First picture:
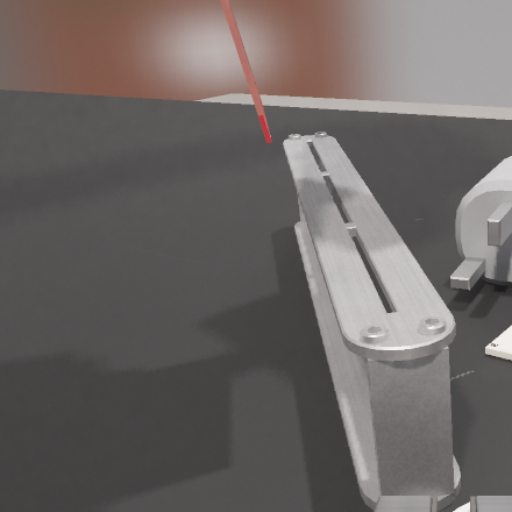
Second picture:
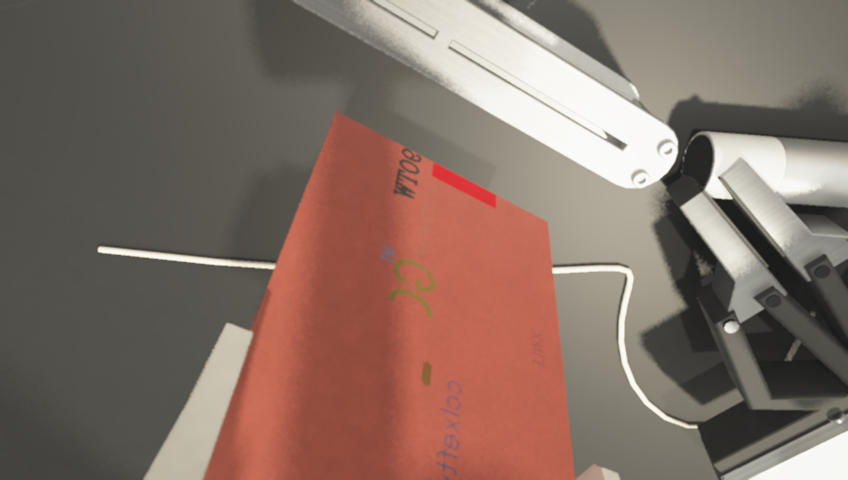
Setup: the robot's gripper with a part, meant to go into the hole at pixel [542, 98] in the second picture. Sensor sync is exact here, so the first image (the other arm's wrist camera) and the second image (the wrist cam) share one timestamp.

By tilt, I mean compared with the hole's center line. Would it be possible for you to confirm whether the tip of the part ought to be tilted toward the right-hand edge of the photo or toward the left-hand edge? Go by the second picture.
It ought to be tilted toward the left-hand edge.

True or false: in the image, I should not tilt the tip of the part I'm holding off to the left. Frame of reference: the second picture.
False

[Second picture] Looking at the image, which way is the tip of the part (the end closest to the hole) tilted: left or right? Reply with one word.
right

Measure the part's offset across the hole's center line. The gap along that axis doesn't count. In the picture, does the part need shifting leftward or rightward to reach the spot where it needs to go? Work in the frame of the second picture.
It needs shifting rightward.

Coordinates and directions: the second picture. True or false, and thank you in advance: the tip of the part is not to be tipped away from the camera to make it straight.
False
